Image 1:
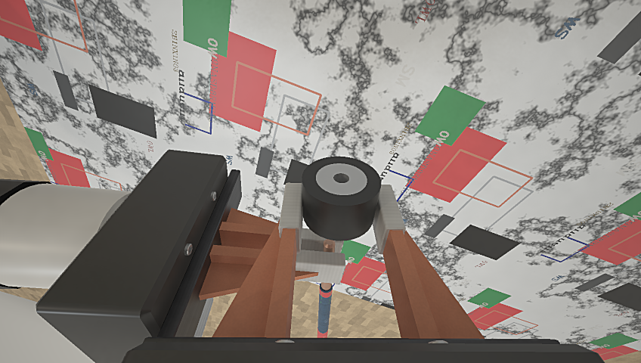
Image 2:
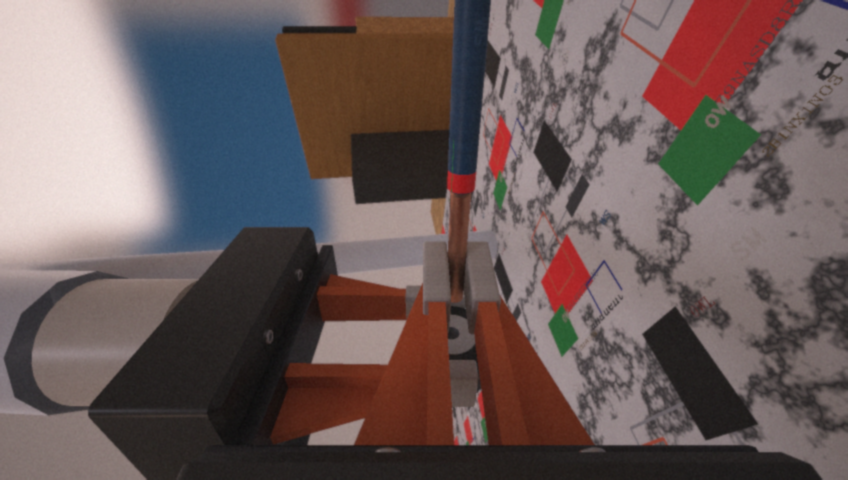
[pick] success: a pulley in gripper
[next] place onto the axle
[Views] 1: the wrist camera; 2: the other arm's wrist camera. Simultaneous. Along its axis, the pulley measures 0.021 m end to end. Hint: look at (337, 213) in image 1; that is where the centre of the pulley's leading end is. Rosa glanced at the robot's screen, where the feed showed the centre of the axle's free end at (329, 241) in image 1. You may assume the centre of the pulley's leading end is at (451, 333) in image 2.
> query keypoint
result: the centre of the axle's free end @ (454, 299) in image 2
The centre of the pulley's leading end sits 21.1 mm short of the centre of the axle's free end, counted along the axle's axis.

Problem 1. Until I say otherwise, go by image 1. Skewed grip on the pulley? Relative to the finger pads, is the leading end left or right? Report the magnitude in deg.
0 degrees
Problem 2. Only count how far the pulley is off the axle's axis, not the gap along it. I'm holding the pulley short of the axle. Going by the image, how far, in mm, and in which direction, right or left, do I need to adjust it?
2.9 mm, left
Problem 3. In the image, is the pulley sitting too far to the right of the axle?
Yes
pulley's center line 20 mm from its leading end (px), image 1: (341, 180)
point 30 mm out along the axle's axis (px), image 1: (332, 199)
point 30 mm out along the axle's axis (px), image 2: (450, 353)
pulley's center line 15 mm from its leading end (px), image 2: (449, 357)
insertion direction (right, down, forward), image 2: [0.00, -0.84, -0.54]
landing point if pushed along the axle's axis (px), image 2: (453, 293)
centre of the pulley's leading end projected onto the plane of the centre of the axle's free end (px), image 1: (335, 242)
